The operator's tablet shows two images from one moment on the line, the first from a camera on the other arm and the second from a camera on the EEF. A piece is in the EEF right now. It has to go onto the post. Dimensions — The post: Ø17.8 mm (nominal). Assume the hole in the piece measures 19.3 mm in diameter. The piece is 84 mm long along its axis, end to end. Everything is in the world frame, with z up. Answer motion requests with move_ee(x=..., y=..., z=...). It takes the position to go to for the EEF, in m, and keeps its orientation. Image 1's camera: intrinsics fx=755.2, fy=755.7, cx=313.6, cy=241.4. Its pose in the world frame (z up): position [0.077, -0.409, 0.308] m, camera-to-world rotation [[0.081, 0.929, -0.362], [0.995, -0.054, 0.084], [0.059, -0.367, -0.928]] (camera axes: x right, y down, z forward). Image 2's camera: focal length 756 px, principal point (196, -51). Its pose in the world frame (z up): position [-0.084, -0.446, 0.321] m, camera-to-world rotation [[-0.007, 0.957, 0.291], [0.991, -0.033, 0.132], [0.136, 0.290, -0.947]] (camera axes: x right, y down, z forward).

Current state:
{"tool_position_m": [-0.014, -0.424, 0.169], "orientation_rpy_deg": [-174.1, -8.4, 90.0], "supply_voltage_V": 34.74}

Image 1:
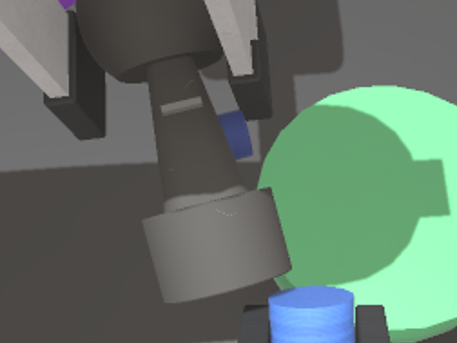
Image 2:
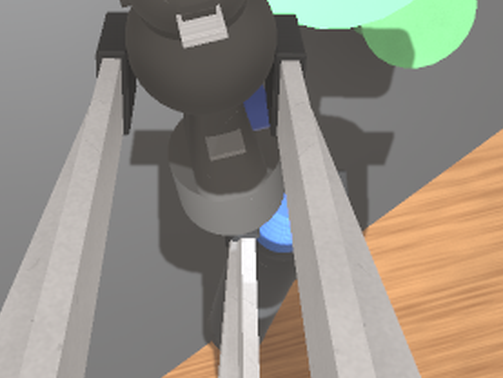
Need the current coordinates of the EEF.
[-0.014, -0.424, 0.169]
